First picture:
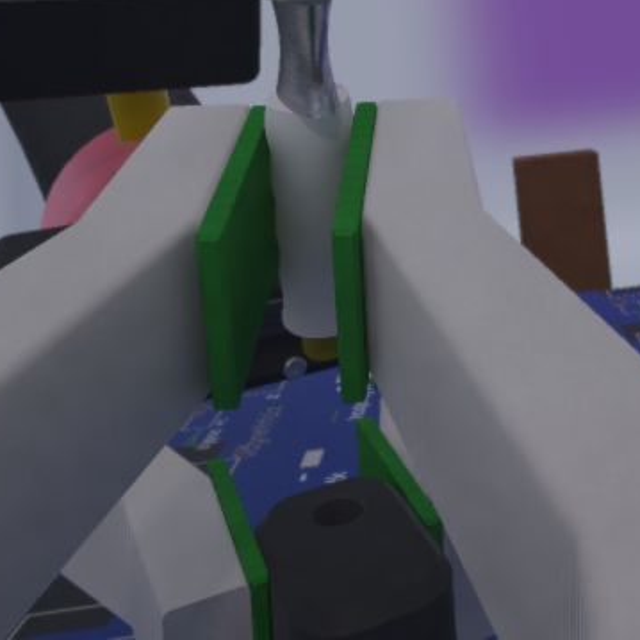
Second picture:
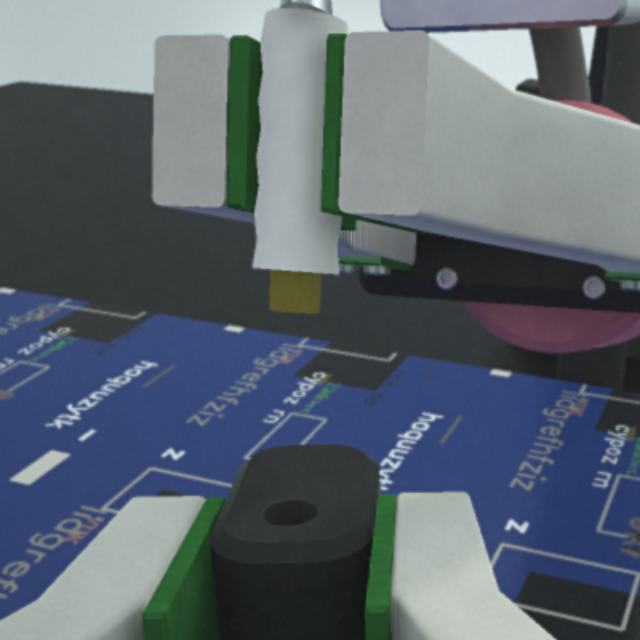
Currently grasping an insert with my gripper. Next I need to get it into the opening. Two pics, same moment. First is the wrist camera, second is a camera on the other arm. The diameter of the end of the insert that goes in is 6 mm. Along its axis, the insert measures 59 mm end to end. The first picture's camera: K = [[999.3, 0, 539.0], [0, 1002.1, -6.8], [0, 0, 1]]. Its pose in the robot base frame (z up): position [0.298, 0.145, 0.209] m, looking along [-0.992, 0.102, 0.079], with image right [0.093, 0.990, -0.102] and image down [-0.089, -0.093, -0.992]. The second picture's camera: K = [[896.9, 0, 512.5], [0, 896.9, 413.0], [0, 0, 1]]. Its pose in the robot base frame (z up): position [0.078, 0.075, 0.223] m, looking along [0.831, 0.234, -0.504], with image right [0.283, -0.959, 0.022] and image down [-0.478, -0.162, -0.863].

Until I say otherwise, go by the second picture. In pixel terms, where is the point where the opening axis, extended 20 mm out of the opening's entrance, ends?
(279, 361)

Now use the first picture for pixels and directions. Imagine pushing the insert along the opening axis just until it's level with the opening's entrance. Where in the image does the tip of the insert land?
(341, 535)

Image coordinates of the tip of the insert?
(327, 346)

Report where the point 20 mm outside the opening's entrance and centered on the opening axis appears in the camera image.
(327, 361)

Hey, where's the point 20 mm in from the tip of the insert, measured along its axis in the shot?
(316, 202)

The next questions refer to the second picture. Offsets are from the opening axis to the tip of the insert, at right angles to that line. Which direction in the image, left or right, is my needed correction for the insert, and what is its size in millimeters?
Left, 2.1 mm

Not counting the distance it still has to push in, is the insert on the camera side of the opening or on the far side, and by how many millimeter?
On the far side, 5.6 mm.

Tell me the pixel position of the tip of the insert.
(294, 311)

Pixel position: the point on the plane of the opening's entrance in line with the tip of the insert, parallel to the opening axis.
(305, 490)

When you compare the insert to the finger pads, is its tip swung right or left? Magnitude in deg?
Left, 1°

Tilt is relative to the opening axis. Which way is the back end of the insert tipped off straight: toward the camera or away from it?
The back end is tipped away from the camera.

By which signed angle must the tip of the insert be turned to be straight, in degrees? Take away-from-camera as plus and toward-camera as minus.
+13°

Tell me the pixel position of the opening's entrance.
(290, 511)

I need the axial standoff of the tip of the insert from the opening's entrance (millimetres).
24.4 mm

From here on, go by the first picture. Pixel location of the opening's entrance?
(337, 510)

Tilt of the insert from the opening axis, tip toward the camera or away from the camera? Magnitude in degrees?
Away, 15°
